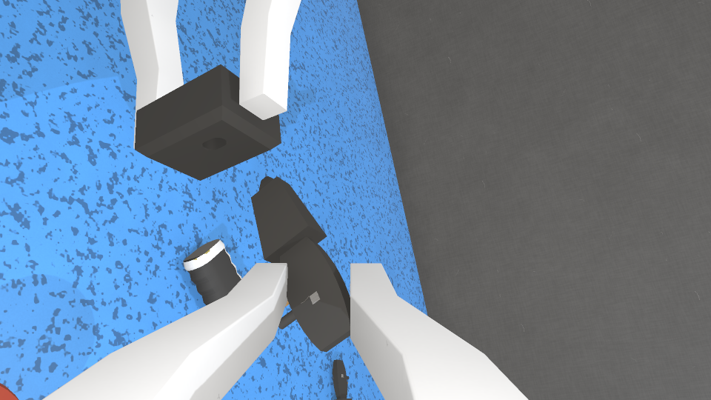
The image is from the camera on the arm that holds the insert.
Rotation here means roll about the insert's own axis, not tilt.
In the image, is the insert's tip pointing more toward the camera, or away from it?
Away
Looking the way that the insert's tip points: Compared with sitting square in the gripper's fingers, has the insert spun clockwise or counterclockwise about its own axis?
Counterclockwise
